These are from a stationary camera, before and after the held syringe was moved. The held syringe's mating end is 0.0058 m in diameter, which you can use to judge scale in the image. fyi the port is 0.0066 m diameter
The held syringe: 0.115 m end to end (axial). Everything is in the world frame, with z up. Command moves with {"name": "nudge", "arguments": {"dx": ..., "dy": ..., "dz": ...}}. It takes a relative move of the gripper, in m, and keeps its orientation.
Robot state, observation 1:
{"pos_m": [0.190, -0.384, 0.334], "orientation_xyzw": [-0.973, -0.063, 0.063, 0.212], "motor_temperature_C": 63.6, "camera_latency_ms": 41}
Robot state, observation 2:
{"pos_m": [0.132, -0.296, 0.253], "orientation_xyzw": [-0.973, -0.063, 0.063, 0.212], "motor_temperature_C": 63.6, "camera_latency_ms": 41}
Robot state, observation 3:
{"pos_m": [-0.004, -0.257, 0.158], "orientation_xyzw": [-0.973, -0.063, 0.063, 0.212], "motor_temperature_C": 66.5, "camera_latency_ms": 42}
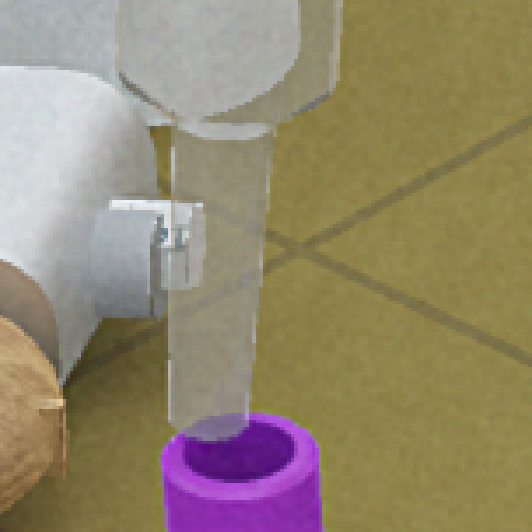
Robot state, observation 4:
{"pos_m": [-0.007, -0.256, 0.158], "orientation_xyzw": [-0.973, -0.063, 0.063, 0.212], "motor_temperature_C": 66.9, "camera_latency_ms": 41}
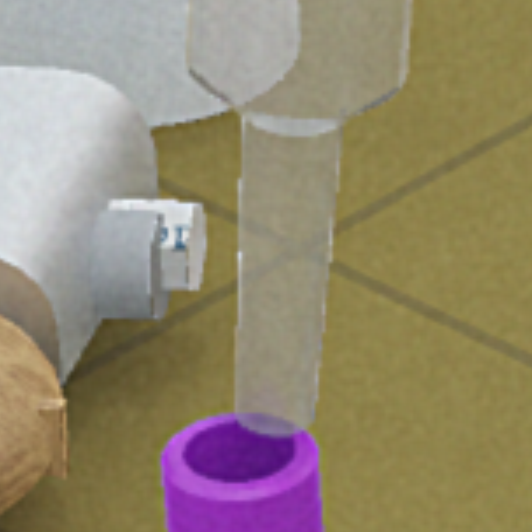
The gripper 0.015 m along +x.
{"name": "nudge", "arguments": {"dx": 0.015, "dy": 0.000, "dz": 0.000}}
